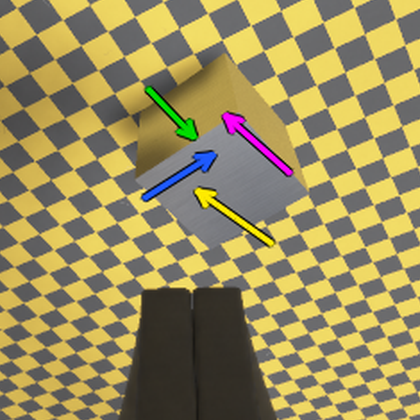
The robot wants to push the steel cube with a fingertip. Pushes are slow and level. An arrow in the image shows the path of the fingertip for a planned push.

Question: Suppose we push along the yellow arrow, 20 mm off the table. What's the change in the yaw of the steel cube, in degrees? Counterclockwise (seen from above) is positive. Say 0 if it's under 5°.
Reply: -24
